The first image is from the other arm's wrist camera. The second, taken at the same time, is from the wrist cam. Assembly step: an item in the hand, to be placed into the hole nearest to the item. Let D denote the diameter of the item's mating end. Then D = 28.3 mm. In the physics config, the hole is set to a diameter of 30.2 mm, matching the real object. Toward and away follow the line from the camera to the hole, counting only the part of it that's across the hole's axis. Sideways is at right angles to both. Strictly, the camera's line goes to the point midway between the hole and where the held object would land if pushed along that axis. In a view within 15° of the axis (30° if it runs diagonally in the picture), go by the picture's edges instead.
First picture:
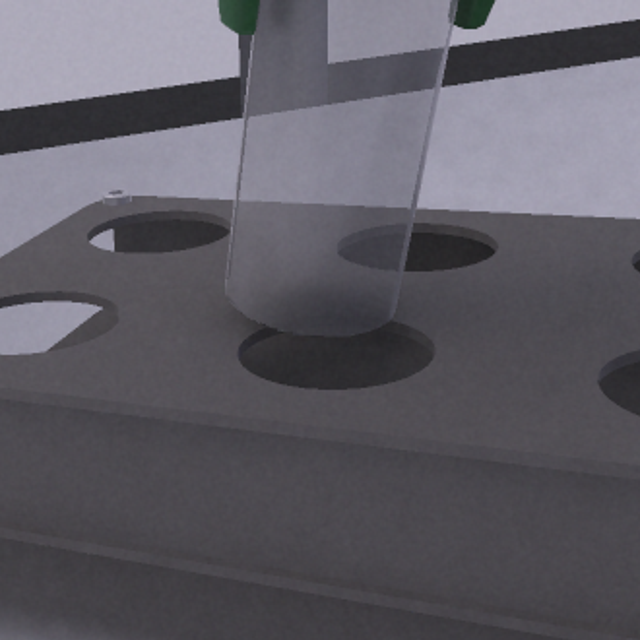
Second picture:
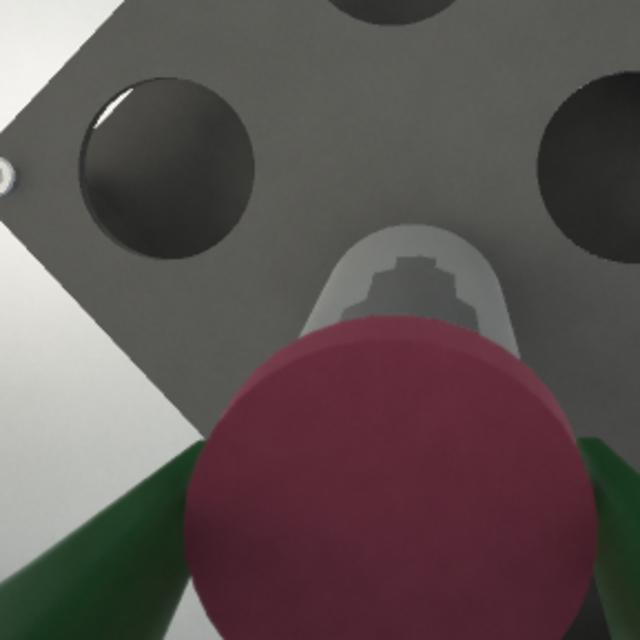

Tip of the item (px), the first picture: (309,301)
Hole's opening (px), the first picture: (335,349)
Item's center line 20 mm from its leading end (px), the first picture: (327,184)
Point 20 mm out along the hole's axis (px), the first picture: (335,222)
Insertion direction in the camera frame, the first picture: [0.07, 0.88, 0.48]
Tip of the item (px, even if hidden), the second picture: (413,311)
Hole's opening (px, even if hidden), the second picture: (393,405)
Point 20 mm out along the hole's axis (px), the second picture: (371,449)
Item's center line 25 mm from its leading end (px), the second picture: (407,376)
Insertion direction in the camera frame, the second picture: [0.09, 0.00, 1.00]
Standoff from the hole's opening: 2 mm
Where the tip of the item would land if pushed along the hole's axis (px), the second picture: (415,308)
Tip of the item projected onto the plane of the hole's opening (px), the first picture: (309,315)
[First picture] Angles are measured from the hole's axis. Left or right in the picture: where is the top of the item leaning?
Right
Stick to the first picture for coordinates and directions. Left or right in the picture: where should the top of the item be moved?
Left
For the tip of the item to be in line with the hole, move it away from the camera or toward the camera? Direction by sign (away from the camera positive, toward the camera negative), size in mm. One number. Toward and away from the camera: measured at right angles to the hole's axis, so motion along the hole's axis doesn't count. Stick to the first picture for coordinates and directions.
-15
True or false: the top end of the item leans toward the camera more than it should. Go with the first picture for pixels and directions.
True
